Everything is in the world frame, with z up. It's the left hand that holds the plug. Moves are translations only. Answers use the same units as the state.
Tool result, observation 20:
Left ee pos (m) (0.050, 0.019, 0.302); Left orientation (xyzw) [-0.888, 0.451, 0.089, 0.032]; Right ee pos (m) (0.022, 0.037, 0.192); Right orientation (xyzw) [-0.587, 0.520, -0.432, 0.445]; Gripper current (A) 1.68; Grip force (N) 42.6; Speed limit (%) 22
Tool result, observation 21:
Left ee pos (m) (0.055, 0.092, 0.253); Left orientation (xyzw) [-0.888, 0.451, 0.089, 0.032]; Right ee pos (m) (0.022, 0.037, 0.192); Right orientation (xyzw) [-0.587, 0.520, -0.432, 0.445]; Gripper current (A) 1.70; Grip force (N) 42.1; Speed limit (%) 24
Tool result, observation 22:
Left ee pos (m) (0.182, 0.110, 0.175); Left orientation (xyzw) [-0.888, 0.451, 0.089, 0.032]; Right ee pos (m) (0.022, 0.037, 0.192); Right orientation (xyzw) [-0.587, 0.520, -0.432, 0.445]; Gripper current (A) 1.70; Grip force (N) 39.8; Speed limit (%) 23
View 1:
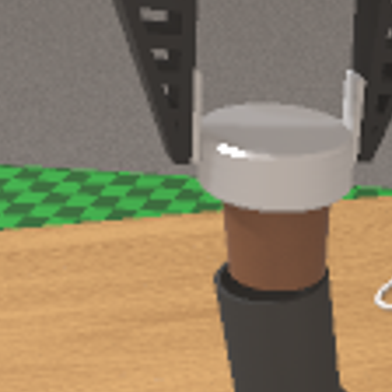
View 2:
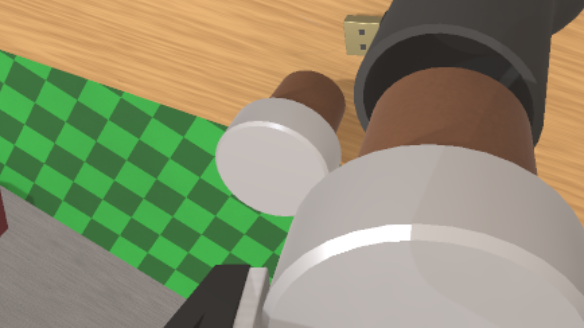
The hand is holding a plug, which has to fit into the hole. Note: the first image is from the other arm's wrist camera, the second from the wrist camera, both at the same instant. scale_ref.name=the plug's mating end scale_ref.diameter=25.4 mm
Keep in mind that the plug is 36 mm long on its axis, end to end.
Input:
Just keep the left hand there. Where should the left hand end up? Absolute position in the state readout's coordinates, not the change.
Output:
(0.182, 0.110, 0.175)

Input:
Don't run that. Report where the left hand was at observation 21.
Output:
(0.055, 0.092, 0.253)
